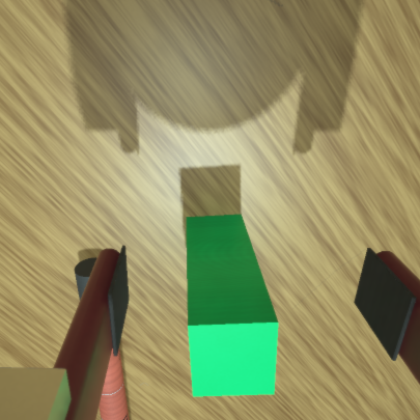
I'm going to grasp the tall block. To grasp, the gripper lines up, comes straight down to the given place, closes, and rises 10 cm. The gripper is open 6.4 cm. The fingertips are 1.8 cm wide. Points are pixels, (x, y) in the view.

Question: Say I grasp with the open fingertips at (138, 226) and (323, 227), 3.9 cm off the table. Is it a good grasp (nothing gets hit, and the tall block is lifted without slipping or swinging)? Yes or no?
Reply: No
